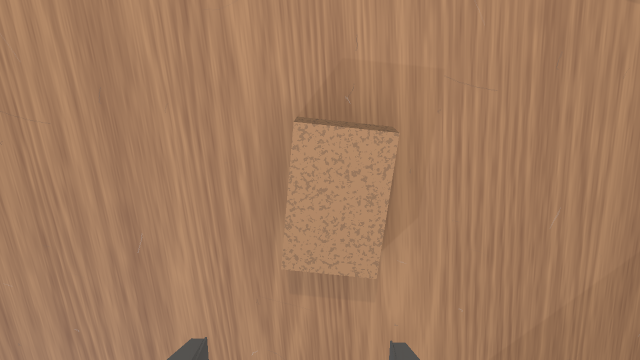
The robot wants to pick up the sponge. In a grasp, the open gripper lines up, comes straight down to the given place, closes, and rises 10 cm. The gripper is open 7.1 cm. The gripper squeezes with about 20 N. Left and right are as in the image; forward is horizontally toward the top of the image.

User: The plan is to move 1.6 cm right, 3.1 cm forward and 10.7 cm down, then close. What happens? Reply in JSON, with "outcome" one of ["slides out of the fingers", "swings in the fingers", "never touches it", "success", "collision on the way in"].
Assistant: {"outcome": "success"}

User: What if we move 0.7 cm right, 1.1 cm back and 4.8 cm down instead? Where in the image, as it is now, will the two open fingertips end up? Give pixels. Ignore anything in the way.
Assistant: [250, 306] and [388, 309]

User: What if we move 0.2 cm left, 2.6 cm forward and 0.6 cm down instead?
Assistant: [203, 286] and [384, 289]

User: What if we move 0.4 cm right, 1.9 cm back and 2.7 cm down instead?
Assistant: [235, 348] and [386, 351]

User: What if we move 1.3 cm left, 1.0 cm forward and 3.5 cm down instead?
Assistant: [201, 284] and [352, 287]

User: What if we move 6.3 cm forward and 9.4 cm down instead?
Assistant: [246, 149] and [370, 151]

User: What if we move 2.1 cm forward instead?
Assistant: [204, 307] and [391, 311]

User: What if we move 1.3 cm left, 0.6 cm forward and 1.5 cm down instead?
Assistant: [186, 317] and [353, 320]
